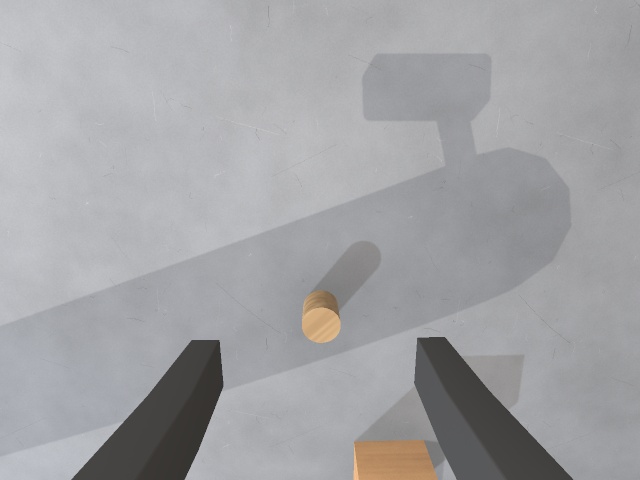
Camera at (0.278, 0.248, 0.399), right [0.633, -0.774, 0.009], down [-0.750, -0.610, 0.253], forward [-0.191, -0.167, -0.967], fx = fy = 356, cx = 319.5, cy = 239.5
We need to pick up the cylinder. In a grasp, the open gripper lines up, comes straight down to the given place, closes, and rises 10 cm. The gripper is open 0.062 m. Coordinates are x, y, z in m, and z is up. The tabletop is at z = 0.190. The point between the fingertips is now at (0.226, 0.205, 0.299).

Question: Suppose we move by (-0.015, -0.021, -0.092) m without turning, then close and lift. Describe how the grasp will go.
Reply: It's held firmly, and lifts cleanly.

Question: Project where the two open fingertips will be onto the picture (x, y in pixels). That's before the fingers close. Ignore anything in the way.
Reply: (276, 308) and (381, 307)
